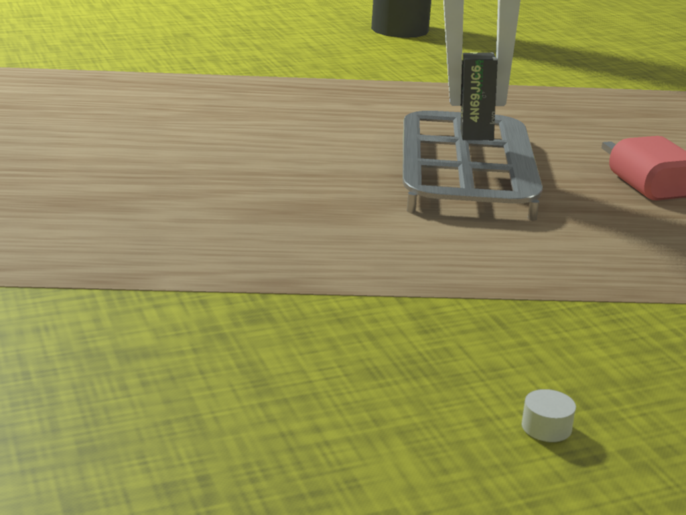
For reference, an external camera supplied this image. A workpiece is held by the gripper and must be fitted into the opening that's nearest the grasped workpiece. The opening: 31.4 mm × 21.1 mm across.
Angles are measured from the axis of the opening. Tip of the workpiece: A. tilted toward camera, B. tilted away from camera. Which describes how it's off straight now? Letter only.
A
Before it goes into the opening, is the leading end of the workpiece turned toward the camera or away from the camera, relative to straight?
toward
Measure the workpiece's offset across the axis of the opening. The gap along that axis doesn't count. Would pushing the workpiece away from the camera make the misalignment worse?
No
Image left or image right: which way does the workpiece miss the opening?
Image left
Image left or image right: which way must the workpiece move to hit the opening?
Image right
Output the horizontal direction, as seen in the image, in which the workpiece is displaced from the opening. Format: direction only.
left
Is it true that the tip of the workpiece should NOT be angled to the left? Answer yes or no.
no
